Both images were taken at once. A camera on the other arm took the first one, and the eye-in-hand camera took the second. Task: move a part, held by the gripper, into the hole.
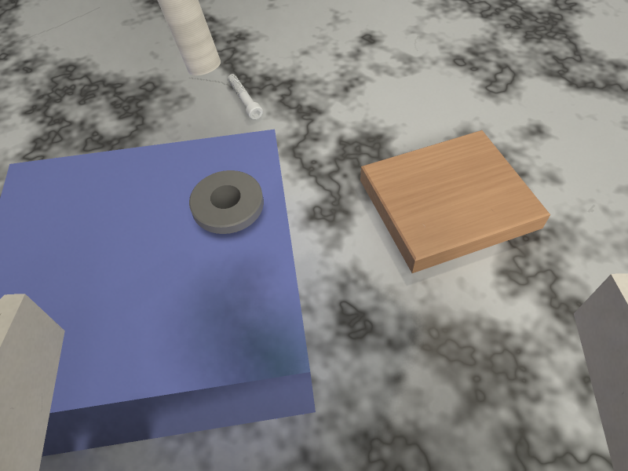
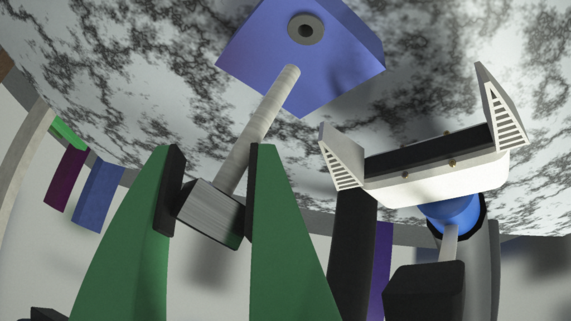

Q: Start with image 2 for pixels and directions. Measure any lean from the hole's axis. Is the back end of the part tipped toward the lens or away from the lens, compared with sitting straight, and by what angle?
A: Away from the lens, 3°
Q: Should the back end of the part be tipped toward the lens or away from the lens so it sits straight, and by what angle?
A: Toward the lens, 3°
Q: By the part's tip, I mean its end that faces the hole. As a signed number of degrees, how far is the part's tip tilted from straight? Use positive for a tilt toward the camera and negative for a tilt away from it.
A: +3°
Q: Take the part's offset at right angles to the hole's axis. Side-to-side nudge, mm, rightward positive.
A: 0.9 mm
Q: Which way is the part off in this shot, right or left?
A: It's off to the left.
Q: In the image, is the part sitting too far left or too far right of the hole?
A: Left
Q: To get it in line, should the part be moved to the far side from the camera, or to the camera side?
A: To the far side from the camera, 3.8 mm.
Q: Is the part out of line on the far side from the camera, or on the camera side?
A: On the camera side, 3.8 mm.
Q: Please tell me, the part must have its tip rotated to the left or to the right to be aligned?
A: To the left.
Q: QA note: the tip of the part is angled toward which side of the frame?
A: Right
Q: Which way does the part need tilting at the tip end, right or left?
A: Left
